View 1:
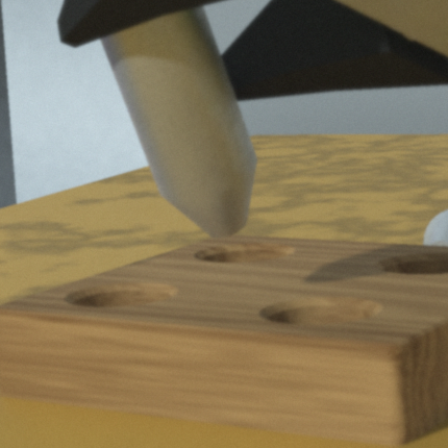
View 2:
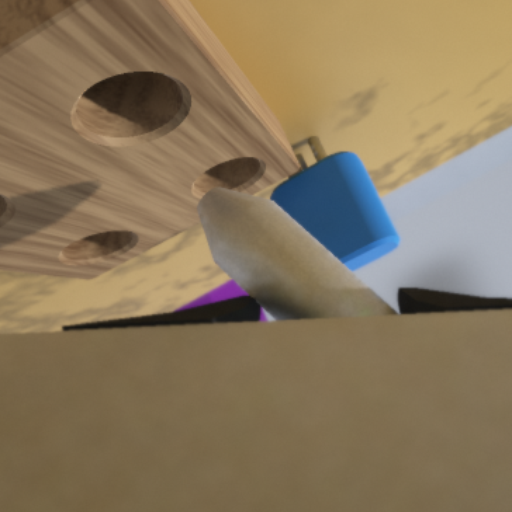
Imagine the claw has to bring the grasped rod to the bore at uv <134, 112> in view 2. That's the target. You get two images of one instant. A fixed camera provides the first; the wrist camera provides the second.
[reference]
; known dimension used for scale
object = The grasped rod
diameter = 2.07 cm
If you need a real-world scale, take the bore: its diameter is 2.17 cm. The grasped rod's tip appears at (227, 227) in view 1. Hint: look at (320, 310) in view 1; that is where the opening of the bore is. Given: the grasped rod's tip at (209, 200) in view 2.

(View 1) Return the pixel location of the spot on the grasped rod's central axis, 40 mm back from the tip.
(162, 51)
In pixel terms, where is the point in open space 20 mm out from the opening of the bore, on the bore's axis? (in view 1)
(315, 210)
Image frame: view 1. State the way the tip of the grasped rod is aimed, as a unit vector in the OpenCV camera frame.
[0.30, 0.86, 0.41]
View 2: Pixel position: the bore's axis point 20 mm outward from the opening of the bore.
(168, 194)
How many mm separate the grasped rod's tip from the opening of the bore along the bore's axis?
16.0 mm
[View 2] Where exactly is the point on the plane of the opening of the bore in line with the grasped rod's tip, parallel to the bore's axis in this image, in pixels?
(186, 145)
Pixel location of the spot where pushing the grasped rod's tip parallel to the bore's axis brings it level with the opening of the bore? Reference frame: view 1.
(232, 304)
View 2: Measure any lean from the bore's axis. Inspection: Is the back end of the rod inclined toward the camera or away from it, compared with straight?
The back end is inclined 4° toward the camera.
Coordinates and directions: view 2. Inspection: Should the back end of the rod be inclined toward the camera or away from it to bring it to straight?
The back end should be inclined 4° away from the camera.
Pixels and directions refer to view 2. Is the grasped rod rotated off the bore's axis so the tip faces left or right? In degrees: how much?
left, 22 deg
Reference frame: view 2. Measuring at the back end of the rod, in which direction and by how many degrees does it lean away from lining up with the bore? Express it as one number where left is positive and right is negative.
-22°
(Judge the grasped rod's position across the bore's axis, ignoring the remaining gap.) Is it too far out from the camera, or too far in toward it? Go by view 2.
Too far out from the camera, 18.8 mm.
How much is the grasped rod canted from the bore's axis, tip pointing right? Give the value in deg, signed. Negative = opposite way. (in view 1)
15
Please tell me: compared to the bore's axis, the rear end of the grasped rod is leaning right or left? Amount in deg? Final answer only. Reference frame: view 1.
left, 15 deg
